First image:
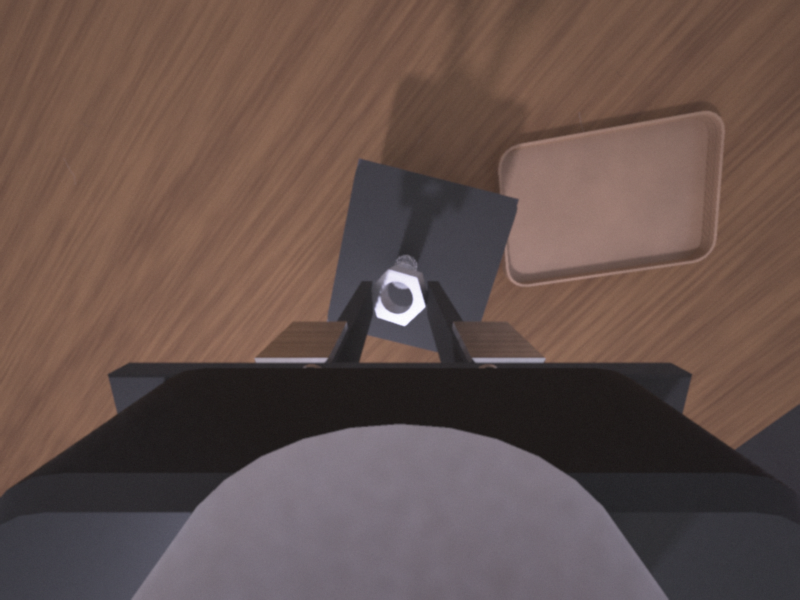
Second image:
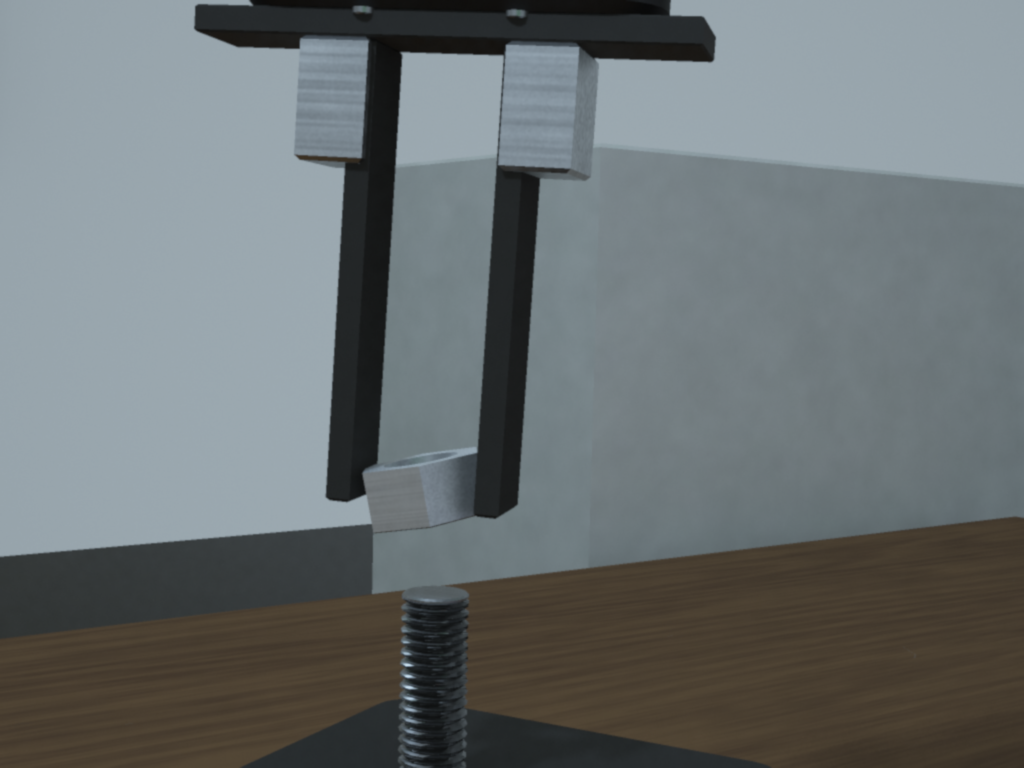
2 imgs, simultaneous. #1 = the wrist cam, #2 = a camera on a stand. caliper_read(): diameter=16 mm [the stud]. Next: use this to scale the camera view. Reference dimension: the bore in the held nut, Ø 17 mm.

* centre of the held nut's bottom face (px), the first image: (402, 291)
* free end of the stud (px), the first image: (403, 276)
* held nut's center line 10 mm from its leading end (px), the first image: (398, 296)
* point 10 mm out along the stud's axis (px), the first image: (403, 279)
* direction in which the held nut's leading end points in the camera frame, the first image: [0.24, -0.26, 0.93]
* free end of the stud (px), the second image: (435, 592)
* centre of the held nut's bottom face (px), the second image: (431, 518)
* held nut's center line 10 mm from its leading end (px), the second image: (423, 475)
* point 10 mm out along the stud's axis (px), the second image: (436, 549)
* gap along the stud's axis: 0.0179 m
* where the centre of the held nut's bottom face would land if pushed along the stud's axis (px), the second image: (429, 597)
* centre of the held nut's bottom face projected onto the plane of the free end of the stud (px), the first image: (404, 284)
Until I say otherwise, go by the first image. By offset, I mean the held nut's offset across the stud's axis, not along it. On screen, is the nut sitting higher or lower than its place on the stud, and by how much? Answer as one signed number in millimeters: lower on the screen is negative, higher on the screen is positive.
-5.0 mm
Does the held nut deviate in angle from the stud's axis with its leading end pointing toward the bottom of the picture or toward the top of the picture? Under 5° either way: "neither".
neither
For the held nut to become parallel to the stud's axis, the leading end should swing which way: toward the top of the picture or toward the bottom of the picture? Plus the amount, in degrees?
down, 2°
